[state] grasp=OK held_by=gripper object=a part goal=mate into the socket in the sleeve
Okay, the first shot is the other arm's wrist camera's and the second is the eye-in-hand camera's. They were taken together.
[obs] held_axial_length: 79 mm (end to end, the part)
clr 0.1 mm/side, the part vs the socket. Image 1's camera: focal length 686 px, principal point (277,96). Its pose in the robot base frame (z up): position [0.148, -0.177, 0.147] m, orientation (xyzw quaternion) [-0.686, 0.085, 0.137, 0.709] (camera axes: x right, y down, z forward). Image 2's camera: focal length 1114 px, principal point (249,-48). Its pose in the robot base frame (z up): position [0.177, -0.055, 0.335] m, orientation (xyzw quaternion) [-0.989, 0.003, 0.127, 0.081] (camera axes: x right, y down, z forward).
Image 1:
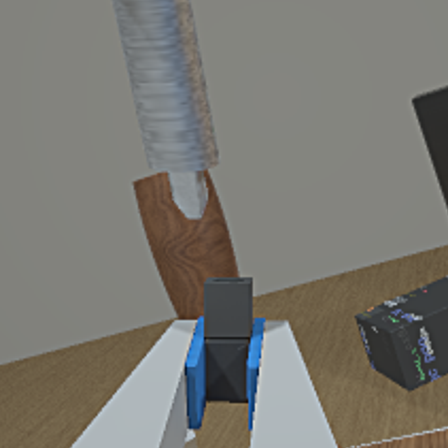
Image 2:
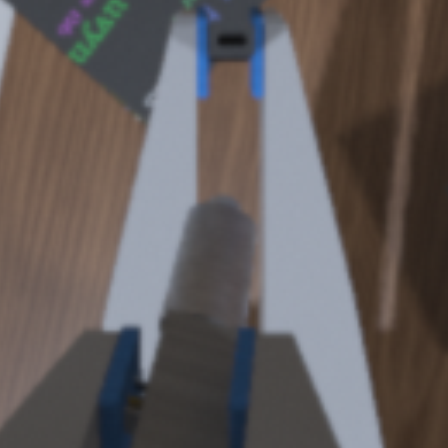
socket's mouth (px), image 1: (228,280)
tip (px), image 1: (194,216)
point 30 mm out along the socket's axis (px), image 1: (228,133)
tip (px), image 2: (226,198)
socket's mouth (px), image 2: (232,39)
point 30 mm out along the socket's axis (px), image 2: (238,25)
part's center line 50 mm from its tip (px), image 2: (197,352)
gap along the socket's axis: 17.6 mm
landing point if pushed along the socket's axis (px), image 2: (224,193)
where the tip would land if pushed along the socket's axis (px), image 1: (194,326)

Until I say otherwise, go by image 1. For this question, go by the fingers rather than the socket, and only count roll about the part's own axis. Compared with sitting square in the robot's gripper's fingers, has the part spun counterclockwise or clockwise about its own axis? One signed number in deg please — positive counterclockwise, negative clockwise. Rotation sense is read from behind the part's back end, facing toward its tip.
-17

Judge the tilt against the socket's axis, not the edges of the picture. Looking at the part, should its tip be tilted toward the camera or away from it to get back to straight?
toward

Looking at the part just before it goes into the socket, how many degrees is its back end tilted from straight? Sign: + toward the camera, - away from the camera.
+20°

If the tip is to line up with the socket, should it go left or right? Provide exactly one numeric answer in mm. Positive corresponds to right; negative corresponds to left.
6.2

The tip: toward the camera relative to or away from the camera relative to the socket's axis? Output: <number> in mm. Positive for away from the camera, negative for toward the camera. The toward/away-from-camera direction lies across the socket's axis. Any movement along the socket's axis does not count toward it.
-29.4

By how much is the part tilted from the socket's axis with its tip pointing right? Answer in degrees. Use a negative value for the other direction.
9

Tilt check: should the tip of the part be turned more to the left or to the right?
left

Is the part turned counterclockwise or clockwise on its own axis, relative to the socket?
clockwise

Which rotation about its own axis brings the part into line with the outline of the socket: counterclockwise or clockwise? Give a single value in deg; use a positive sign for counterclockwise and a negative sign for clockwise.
17

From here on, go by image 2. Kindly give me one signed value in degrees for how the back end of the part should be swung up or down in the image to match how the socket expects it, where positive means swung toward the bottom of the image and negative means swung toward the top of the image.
-21°

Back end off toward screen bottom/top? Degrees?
Toward screen bottom, 21°
